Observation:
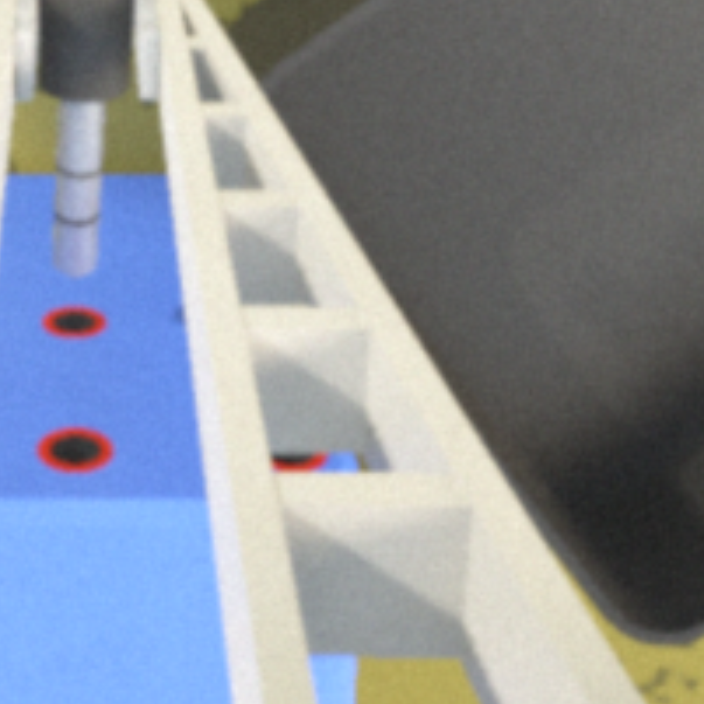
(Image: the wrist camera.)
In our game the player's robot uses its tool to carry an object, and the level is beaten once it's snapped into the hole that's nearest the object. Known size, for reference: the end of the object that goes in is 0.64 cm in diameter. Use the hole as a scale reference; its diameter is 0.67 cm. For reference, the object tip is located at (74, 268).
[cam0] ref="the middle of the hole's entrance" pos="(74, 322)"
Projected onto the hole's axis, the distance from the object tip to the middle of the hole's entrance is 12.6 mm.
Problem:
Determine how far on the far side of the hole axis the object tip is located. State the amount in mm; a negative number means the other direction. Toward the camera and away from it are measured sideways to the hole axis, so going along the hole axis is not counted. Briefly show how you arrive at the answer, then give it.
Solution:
Leading end at (74, 268), hole at (74, 322)
Gap along the axis ≈ 12.6 mm
Pushed straight in, it lands at (74, 351)
Its miss has a component of 29.0 px closer to the camera
Scale that way ≈ 3.41 px/mm
Offset = 29.0 / 3.41 = 8.5 mm
So: -8.5
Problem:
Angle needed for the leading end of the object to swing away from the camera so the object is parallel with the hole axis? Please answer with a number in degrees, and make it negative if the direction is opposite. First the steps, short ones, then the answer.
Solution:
If it were straight, the object would be seen about 65° from end-on
It's seen about 54° from end-on
Its back end leans 65 - 54 = 11° closer to the camera, so its leading end points farther from the camera
So: -11
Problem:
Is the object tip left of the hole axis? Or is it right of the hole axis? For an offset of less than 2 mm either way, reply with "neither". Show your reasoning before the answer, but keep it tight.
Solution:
Leading end at (74, 268), hole at (74, 322)
Gap along the axis ≈ 12.6 mm
Pushed straight in, it lands at (74, 351)
Its miss has a component of 0.3 px right
Scale that way ≈ 6.79 px/mm
Offset = 0.3 / 6.79 = 0.0 mm
So: neither
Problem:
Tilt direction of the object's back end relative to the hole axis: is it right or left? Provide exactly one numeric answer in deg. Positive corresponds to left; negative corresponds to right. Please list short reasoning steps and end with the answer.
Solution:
Leading end at (74, 268)
30 mm back along its center line: (83, 80)
If it were straight, that would be at (72, 65)
The difference has a component of 10.1 px right
At about 7.24 px/mm, that's 10.1 / 7.24 = 1.4 mm
Its back end leans asin(1.4 / 30) = 3° that way, so its leading end points left
So: -3
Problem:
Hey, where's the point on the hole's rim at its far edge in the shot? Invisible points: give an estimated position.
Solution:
(74, 311)
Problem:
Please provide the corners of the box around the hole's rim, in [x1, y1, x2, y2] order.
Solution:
[52, 311, 96, 333]
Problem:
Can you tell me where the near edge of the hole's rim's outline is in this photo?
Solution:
(74, 333)
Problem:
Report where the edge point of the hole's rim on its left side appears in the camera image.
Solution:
(52, 322)
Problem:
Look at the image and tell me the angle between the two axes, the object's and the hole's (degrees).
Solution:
10
